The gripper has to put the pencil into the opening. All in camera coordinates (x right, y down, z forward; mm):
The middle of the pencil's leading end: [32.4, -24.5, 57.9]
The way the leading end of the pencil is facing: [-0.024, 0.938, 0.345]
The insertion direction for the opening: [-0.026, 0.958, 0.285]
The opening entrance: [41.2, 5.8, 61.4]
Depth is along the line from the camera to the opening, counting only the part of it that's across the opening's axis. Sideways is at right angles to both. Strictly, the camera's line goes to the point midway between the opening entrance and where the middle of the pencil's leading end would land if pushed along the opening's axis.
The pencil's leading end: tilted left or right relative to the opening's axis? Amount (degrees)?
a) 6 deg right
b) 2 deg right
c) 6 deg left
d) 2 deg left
d
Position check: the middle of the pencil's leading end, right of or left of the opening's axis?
Left
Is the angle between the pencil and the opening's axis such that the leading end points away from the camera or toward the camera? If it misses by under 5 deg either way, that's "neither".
neither
